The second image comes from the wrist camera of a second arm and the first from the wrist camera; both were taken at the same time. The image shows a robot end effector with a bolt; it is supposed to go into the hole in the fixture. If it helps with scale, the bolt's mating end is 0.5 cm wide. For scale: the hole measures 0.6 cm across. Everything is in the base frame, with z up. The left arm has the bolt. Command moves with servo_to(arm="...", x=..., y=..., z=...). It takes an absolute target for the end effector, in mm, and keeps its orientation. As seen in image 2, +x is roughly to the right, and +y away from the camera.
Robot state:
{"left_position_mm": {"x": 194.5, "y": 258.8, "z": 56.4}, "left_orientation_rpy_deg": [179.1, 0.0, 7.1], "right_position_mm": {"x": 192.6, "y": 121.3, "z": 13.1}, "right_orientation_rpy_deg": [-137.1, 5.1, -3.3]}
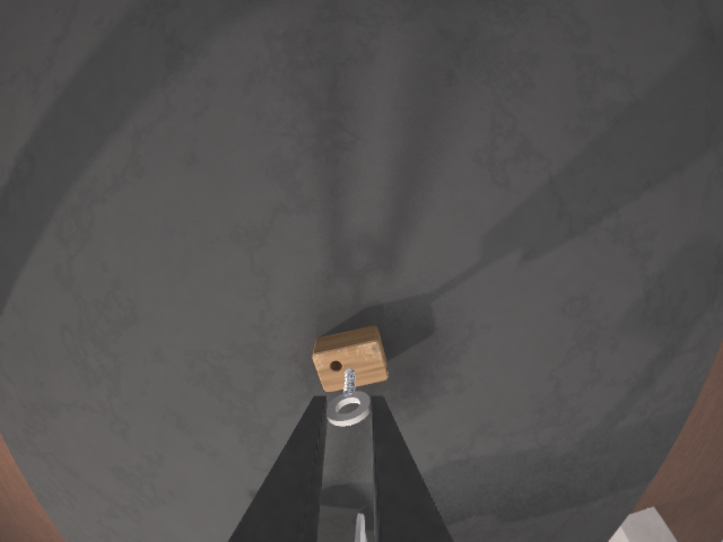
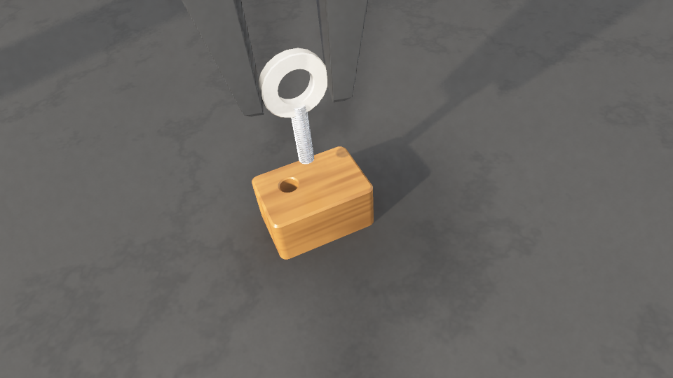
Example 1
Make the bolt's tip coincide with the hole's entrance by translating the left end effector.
servo_to(arm="left", x=187.6, y=256.3, z=48.2)

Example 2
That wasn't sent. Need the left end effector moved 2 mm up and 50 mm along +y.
servo_to(arm="left", x=194.5, y=308.8, z=58.4)
